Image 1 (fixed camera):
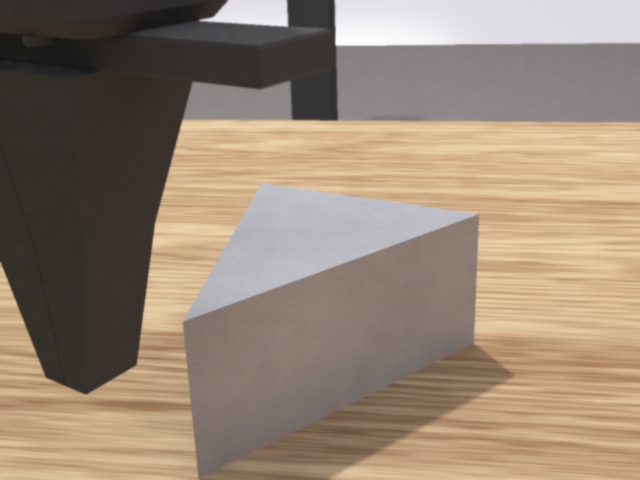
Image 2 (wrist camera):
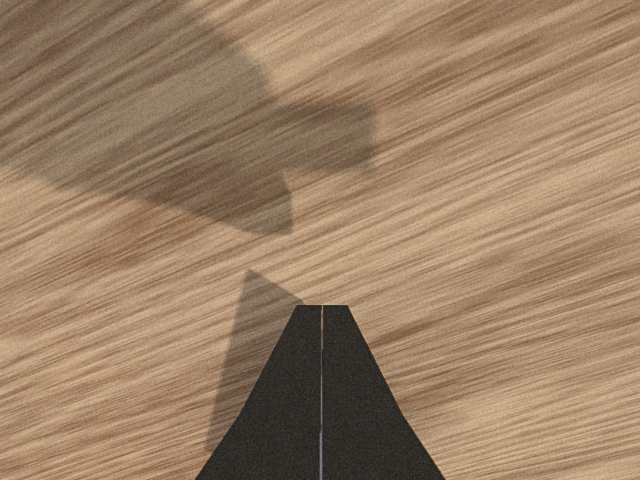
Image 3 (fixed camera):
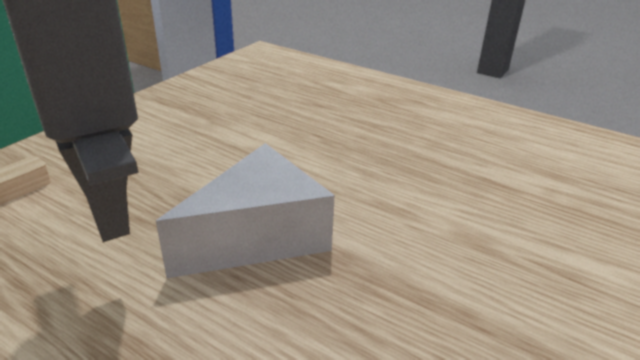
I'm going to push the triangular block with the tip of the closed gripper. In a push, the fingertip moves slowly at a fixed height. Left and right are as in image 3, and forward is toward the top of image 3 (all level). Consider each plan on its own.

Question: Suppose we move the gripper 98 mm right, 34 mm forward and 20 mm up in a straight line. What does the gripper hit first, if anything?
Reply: The triangular block

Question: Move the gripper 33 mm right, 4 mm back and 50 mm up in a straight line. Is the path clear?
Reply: Yes.

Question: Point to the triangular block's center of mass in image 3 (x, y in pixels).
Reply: (256, 211)

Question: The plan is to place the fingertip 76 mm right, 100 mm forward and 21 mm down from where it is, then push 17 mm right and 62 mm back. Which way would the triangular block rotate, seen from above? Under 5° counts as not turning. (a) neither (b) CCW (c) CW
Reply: c

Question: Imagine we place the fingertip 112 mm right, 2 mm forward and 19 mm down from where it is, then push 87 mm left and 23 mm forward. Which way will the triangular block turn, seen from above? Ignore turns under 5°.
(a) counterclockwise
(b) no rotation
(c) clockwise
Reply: c

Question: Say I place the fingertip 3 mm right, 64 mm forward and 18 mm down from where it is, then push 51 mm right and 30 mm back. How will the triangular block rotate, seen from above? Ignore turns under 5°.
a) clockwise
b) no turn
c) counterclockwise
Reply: c

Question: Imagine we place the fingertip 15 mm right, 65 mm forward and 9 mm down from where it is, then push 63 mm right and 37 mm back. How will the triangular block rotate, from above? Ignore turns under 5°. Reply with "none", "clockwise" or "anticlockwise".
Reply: anticlockwise

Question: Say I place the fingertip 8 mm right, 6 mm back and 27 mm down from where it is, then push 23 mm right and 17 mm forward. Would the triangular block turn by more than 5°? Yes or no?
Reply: No
